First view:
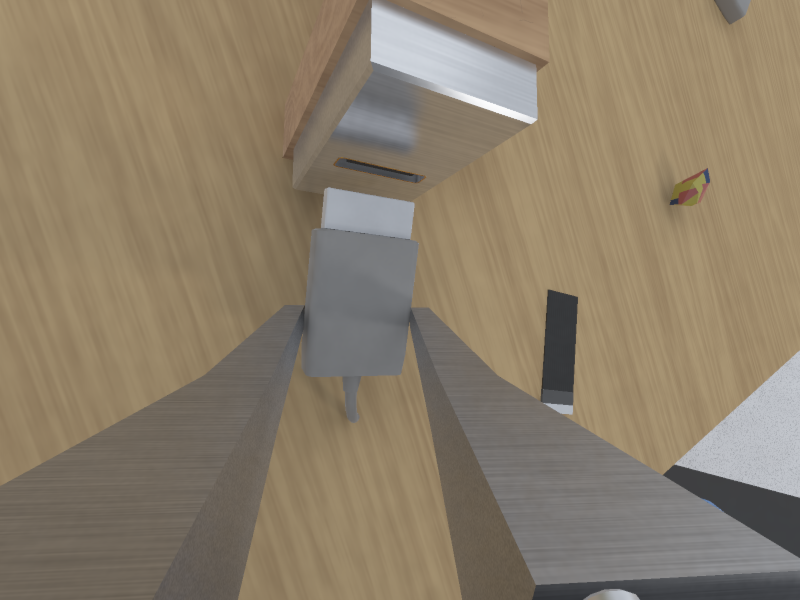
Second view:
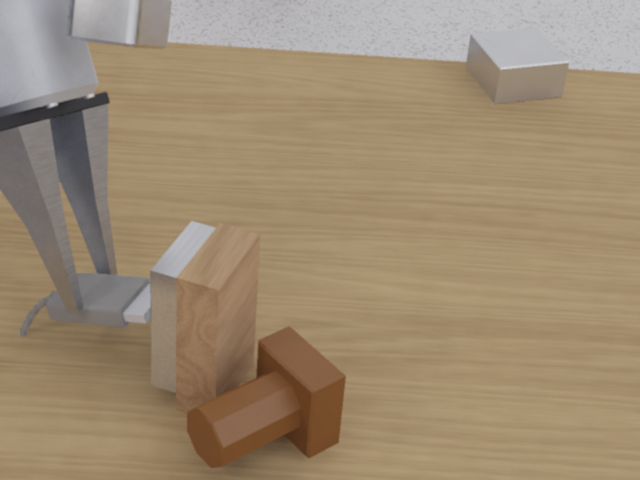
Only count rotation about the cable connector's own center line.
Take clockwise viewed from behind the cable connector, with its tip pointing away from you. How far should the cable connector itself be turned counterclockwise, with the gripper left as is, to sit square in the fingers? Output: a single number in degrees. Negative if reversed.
+18
